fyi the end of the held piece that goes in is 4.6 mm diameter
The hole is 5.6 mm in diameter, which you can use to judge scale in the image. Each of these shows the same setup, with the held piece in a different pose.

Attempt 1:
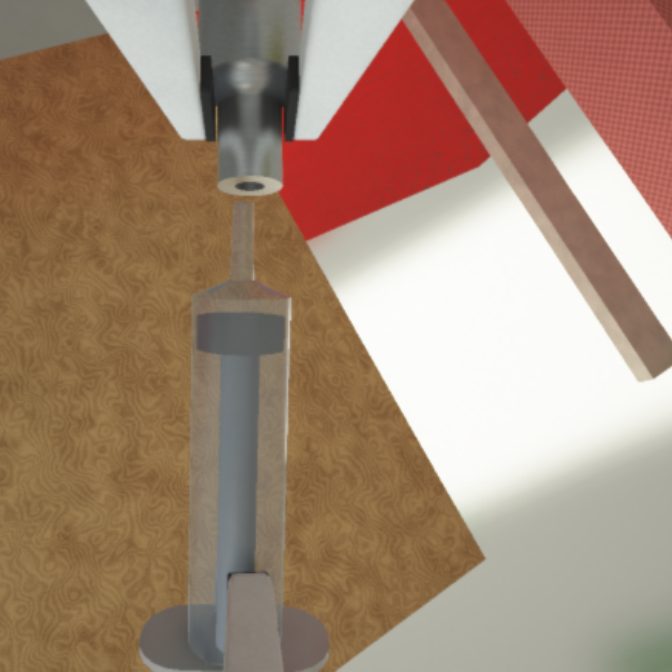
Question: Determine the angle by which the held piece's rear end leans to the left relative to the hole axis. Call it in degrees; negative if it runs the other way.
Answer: 1
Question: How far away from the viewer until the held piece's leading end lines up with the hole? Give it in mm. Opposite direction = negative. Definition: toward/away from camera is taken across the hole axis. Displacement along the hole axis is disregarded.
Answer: 0.2
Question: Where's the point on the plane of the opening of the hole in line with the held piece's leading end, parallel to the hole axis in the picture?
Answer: (243, 186)

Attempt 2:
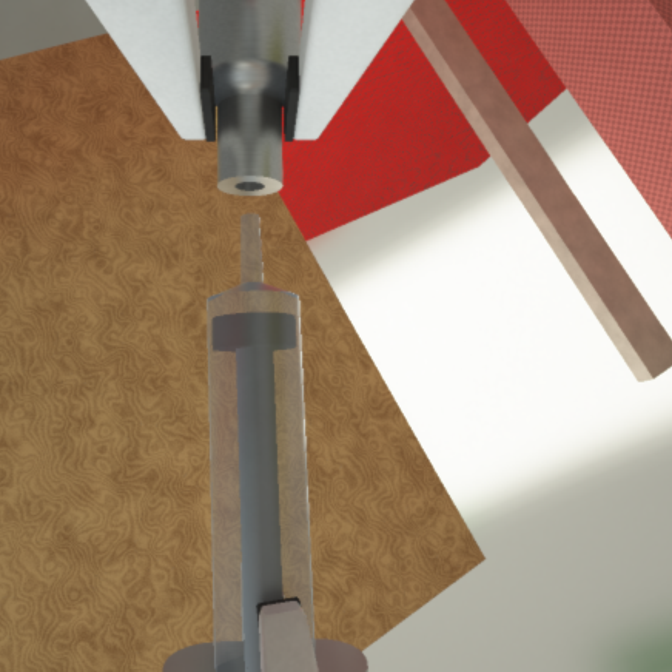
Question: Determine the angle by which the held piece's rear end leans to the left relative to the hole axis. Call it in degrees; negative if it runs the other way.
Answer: -2
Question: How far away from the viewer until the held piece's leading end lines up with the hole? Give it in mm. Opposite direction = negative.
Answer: -11.1
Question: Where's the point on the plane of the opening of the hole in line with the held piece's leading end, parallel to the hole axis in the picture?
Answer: (250, 203)

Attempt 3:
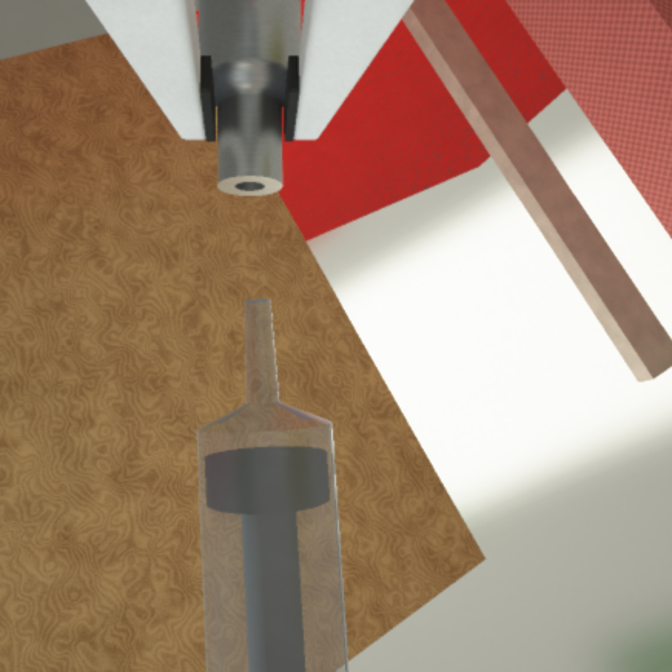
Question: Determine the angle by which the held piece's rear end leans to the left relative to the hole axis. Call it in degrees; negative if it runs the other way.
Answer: -3
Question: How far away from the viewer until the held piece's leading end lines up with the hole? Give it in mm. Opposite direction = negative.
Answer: 24.9
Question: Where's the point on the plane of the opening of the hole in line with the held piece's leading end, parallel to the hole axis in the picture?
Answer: (257, 133)

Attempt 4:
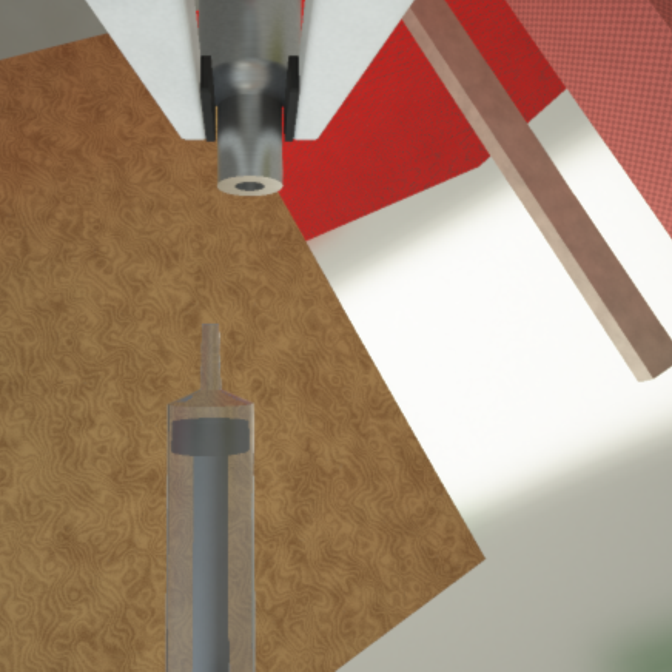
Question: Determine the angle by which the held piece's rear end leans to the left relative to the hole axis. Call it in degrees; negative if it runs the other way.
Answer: 0
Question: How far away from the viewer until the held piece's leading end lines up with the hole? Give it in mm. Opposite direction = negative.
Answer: -22.3
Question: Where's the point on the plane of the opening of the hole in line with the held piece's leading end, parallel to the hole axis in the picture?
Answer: (211, 216)

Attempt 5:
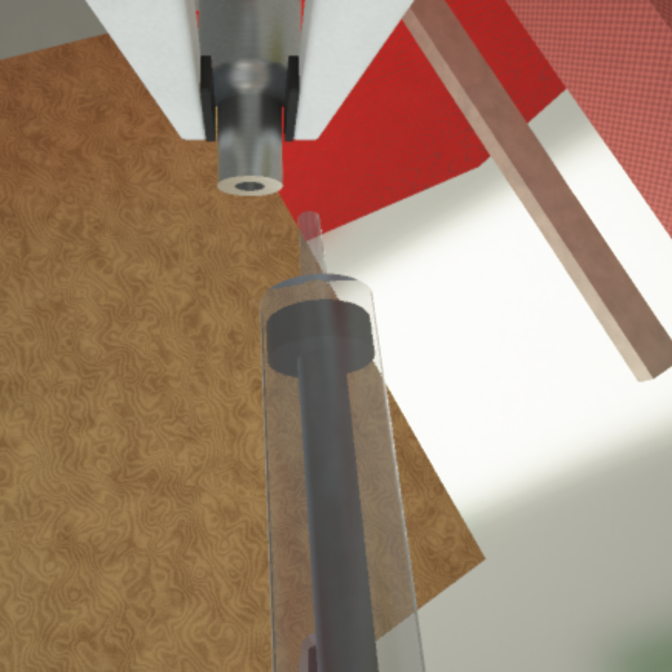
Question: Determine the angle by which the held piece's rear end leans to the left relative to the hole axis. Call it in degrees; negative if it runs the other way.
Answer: -2
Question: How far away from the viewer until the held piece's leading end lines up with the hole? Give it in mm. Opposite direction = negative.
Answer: 4.4
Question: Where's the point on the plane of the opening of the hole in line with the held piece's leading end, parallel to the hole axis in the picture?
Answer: (308, 178)

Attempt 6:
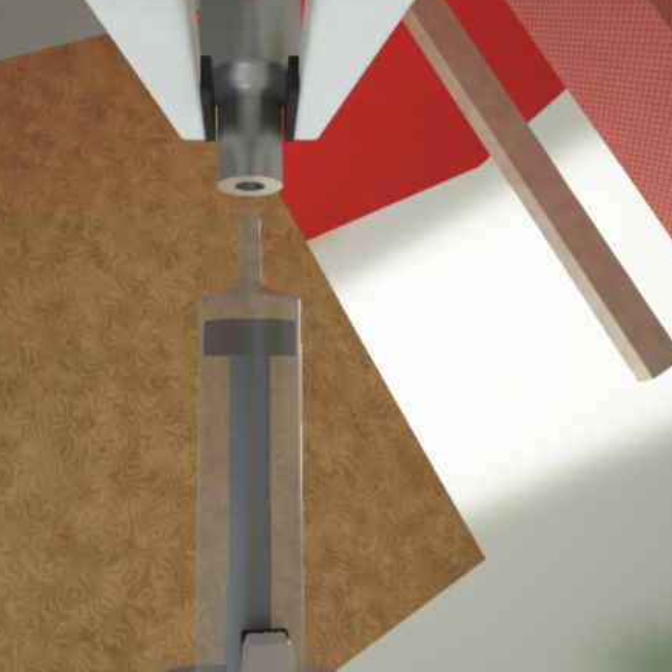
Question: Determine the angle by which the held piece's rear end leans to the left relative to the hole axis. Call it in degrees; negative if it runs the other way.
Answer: 0
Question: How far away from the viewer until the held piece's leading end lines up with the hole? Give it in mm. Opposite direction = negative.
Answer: 0.0
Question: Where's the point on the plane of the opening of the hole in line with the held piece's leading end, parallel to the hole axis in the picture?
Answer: (249, 186)

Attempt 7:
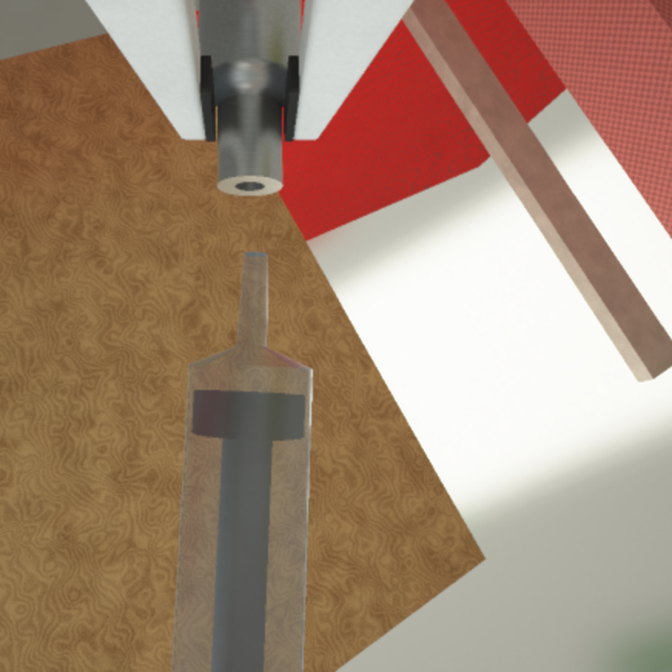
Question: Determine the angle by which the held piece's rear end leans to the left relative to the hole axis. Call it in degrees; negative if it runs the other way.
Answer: 3
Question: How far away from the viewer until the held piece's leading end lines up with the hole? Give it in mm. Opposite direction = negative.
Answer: 18.0
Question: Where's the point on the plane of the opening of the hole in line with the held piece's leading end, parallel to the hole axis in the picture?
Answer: (255, 151)

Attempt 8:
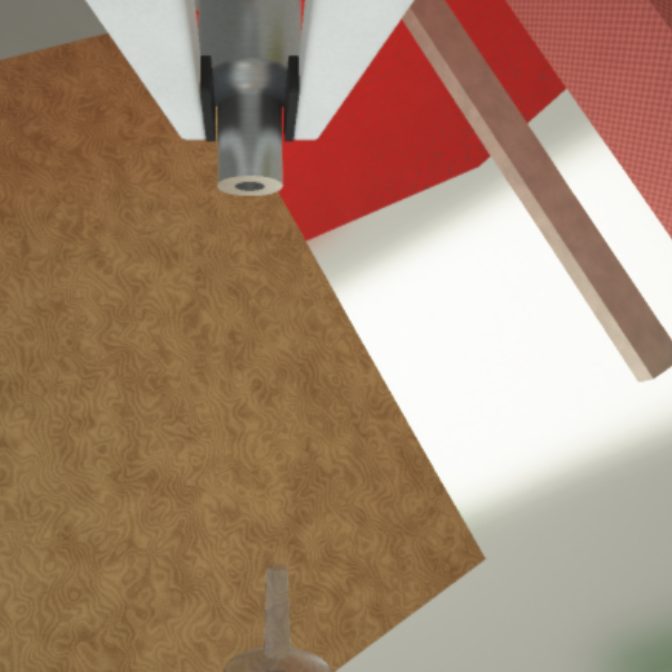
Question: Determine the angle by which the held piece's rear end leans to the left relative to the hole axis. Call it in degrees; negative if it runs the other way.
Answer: 0
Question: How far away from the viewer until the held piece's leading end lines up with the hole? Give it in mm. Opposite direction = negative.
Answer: -0.9
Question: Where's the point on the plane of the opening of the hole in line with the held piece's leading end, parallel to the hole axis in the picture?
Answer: (275, 187)
